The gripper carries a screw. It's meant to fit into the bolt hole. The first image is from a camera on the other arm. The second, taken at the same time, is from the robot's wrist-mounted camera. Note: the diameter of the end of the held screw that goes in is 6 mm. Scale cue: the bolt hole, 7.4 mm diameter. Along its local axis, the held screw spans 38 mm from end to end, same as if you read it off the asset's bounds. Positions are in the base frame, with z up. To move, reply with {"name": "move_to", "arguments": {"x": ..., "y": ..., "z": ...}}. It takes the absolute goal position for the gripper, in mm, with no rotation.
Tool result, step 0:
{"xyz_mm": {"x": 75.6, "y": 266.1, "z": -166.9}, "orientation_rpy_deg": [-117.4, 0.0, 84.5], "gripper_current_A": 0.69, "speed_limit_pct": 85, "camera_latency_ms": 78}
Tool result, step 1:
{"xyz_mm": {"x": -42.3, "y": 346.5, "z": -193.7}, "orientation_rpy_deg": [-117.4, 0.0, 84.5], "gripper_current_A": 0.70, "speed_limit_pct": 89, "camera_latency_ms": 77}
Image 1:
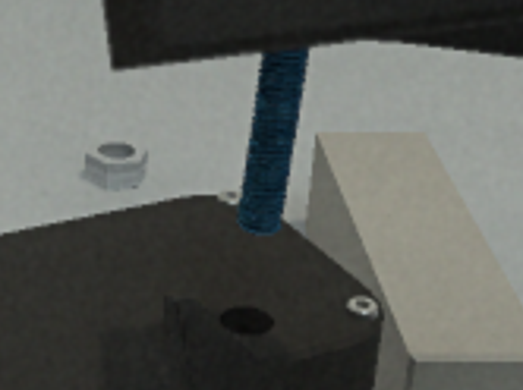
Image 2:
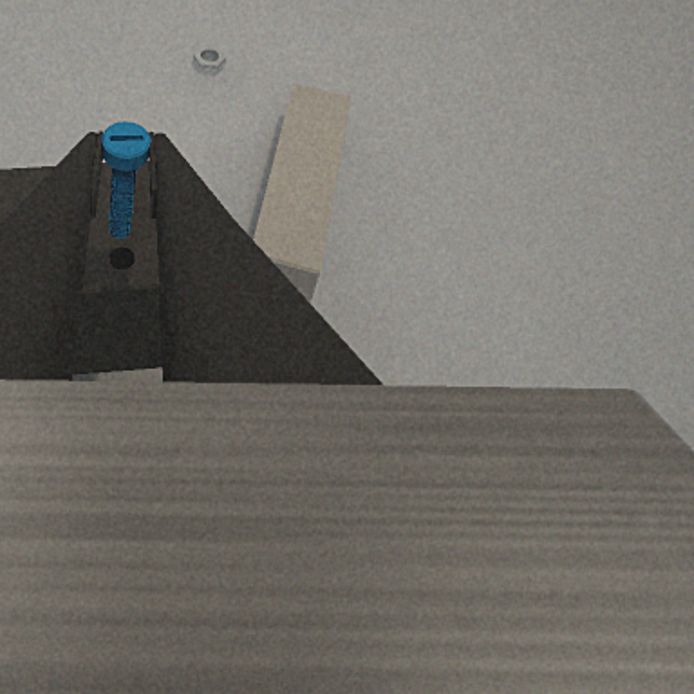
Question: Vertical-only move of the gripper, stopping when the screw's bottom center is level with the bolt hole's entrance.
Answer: {"name": "move_to", "arguments": {"x": -42.3, "y": 346.5, "z": -209.5}}
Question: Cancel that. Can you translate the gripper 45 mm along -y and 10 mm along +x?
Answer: {"name": "move_to", "arguments": {"x": -32.3, "y": 301.5, "z": -193.7}}
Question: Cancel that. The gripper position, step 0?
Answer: {"x": 75.6, "y": 266.1, "z": -166.9}
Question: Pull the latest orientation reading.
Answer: [-117.4, 0.0, 84.5]
